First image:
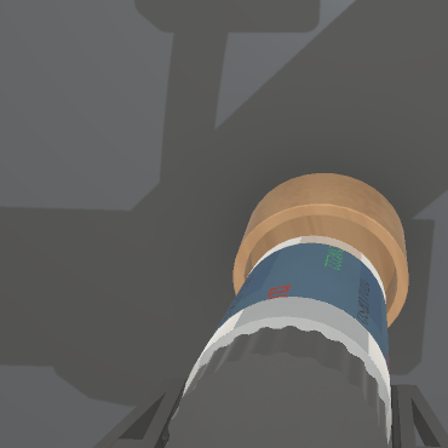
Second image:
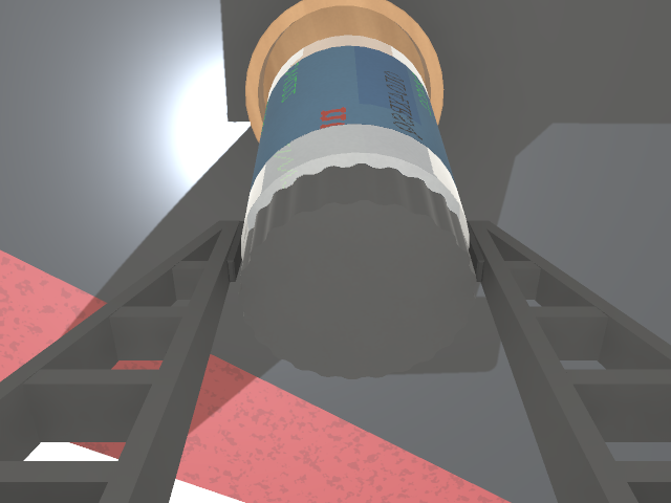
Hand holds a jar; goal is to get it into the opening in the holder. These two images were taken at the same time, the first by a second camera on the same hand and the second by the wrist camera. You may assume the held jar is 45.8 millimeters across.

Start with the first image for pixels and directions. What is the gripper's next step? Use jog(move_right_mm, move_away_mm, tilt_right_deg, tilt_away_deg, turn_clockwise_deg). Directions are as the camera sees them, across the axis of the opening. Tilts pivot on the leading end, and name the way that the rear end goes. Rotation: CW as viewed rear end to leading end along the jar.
jog(1.2, 1.9, 3, 15, 0)
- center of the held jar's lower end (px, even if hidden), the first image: (314, 303)
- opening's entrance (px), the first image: (321, 282)
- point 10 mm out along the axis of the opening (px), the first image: (318, 300)
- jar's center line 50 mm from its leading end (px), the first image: (295, 382)
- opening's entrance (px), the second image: (344, 98)
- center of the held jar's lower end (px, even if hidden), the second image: (347, 113)
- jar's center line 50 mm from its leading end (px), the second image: (352, 211)
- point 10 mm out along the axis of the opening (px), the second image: (344, 103)
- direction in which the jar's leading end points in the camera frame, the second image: [-0.01, -0.60, 0.80]
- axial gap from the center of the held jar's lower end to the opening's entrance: 14 mm
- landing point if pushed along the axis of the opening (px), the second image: (347, 104)
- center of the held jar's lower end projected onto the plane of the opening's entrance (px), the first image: (318, 277)

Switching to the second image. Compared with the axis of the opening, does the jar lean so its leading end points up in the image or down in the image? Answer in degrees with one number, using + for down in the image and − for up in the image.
-15
